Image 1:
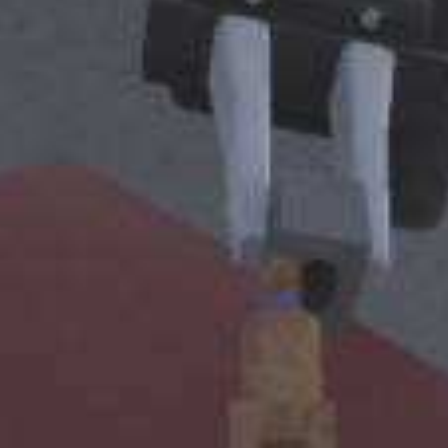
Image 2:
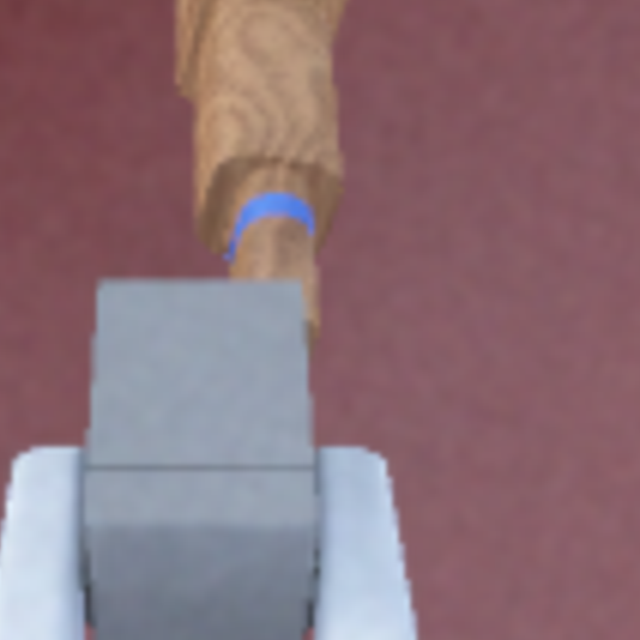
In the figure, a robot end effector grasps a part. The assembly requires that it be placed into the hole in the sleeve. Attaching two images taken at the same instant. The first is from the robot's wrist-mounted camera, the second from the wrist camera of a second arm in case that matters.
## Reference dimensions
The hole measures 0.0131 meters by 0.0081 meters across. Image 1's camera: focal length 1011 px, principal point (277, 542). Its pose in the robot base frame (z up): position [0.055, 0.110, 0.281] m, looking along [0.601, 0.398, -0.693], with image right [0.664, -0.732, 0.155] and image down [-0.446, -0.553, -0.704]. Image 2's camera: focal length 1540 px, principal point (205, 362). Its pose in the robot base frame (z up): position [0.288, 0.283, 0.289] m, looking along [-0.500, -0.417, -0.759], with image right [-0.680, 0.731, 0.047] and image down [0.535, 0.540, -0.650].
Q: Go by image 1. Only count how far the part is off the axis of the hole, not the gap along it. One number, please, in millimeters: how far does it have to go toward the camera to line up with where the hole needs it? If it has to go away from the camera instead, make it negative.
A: -2.4 mm

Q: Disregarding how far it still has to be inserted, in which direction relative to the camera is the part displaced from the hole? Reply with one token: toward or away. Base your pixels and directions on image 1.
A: toward

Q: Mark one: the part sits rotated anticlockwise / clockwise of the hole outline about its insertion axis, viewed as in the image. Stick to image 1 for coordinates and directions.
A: anticlockwise

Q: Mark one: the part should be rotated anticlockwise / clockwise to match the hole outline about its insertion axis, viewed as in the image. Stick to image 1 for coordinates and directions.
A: clockwise

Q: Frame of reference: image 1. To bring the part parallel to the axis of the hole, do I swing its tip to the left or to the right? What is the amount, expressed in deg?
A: 0°

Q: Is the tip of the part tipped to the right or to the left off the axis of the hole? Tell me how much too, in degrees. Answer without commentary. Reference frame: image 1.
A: 0°
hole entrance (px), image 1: (314, 288)
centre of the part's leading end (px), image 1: (280, 283)
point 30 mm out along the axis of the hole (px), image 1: (319, 374)
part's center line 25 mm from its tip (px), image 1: (281, 354)
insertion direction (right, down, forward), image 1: [-0.01, -0.73, 0.69]
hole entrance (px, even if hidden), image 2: (200, 368)
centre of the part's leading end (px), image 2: (274, 353)
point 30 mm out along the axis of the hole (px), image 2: (200, 171)
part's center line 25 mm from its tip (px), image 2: (267, 188)
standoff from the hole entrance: 1.4 mm
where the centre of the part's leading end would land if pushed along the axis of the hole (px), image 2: (274, 364)
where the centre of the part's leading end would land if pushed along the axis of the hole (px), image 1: (280, 279)
